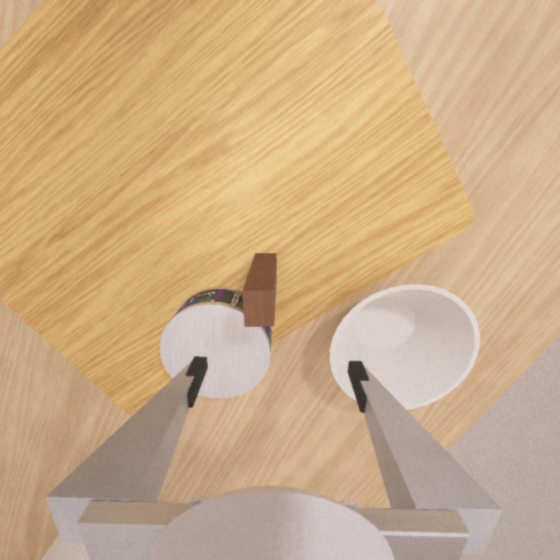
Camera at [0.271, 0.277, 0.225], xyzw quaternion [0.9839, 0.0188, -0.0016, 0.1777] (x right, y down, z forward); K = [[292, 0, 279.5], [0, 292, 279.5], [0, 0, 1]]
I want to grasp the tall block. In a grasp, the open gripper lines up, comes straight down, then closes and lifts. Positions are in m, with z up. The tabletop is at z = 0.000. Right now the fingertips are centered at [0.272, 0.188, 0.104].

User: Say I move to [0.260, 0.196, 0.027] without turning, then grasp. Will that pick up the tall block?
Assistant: Yes.
